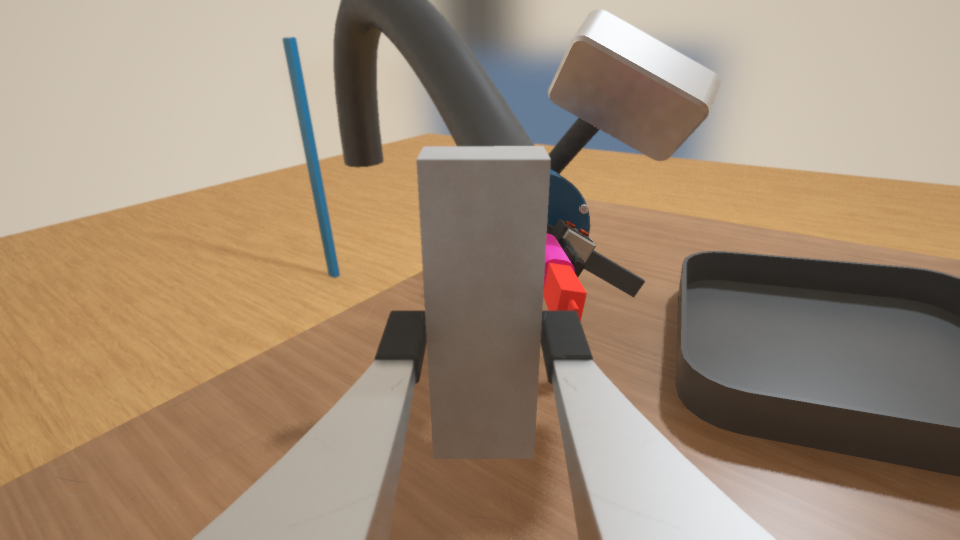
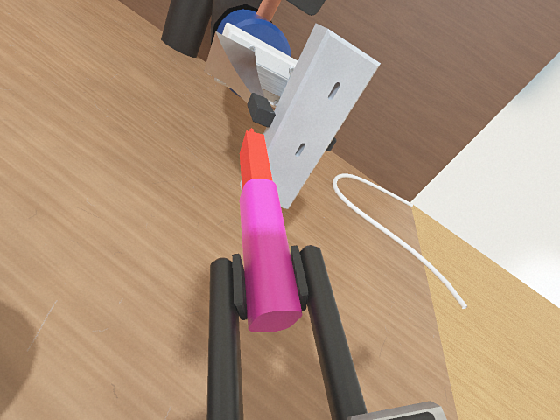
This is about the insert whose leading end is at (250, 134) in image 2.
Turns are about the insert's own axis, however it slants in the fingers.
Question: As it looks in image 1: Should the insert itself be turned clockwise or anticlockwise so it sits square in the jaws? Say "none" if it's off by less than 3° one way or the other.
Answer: Clockwise
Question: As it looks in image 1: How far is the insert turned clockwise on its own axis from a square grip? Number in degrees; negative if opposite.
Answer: -22
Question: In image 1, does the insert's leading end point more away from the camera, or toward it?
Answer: Toward
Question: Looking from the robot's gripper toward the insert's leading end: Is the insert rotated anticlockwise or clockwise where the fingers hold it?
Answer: Clockwise
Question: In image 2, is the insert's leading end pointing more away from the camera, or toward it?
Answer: Away
